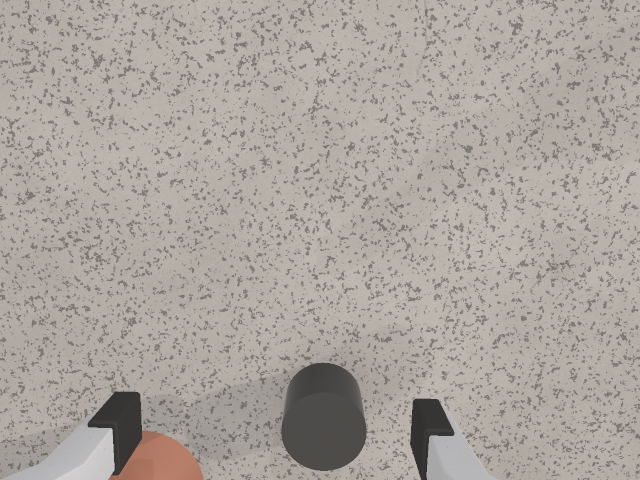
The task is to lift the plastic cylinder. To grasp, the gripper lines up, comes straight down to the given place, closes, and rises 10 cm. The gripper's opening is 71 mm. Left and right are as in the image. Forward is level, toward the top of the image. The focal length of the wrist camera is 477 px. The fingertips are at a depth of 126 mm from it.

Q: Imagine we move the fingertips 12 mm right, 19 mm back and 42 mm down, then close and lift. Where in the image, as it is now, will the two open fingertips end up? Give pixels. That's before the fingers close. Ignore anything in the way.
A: [222, 401] and [421, 406]

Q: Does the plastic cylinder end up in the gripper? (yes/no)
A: yes

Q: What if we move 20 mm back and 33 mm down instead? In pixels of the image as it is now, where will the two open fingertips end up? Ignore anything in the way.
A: [182, 416] and [390, 421]
